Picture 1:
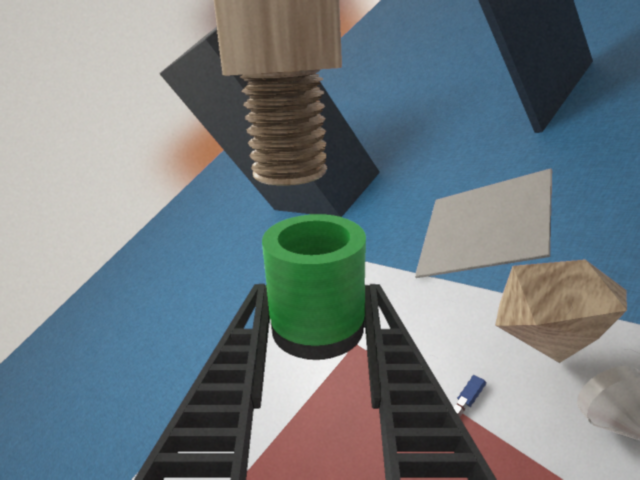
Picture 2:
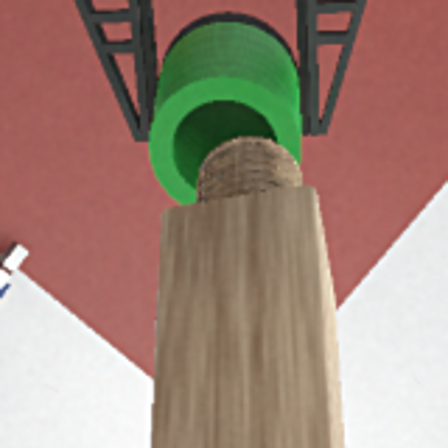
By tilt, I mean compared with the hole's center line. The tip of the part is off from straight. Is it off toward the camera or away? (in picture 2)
toward
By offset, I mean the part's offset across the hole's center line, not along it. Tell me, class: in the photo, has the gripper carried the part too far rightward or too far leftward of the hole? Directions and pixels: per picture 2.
It has carried it too far rightward.
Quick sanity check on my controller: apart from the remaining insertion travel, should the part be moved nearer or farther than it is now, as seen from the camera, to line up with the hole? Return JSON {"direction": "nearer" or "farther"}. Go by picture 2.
{"direction": "farther"}
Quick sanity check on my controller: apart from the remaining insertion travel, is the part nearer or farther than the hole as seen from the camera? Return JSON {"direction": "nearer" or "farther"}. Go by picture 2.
{"direction": "nearer"}
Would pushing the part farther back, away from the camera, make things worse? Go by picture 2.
No
